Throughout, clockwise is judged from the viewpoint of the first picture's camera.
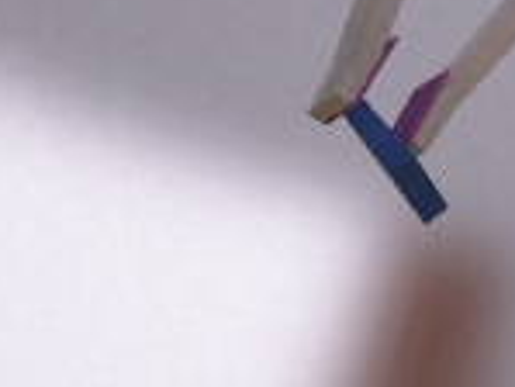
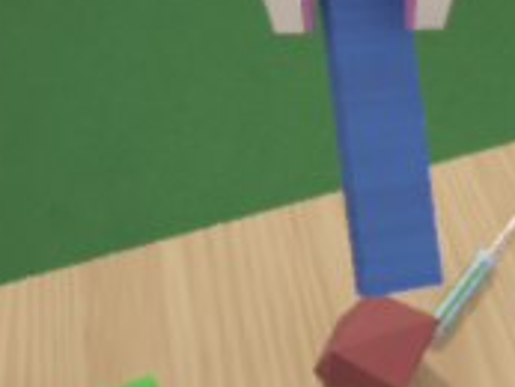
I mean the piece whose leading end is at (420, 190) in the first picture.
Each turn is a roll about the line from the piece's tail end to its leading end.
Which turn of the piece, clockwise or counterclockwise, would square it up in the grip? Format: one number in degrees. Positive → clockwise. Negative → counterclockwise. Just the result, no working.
-21
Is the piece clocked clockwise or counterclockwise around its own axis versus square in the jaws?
Clockwise
